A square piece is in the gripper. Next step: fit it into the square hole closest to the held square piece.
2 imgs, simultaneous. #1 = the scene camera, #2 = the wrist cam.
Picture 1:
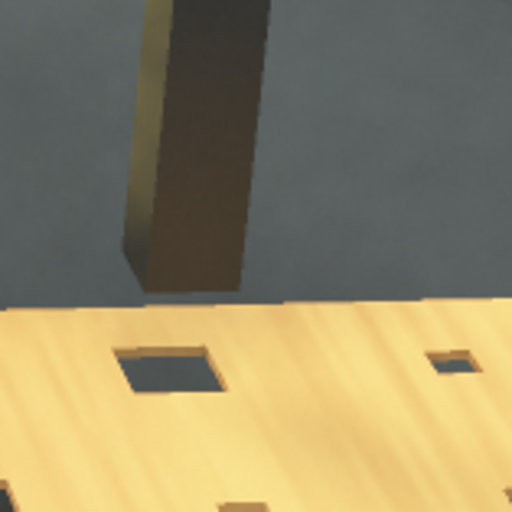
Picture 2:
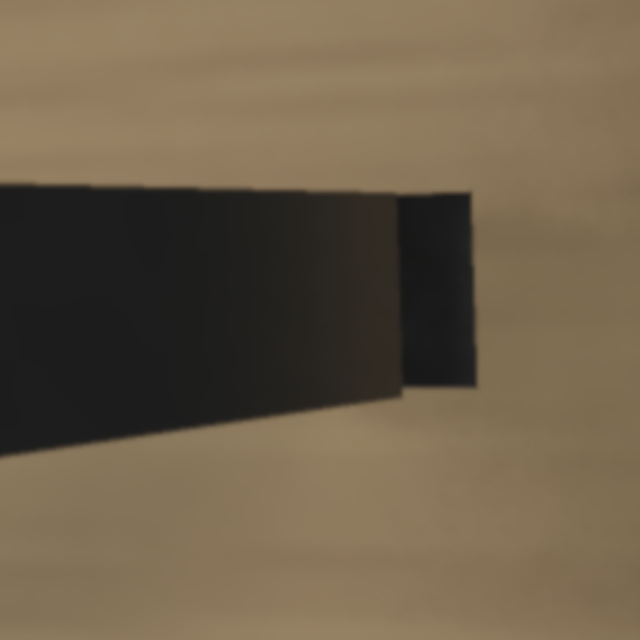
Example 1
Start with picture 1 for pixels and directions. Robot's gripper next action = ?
It's lined up and straight, so slide it straight in.
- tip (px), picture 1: [180, 270]
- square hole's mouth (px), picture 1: [170, 369]
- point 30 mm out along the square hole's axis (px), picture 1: [189, 189]
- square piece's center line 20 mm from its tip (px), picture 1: [192, 148]
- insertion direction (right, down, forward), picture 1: [-0.08, 0.93, 0.37]
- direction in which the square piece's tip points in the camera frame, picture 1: [-0.07, 0.93, 0.37]
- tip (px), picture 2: [302, 296]
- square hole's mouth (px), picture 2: [379, 291]
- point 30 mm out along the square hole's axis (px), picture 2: [226, 302]
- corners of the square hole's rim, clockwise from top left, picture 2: [284, 197], [471, 191], [478, 389], [290, 389]
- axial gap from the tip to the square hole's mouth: 16.5 mm
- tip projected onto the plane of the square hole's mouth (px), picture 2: [381, 291]
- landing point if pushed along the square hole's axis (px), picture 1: [169, 369]
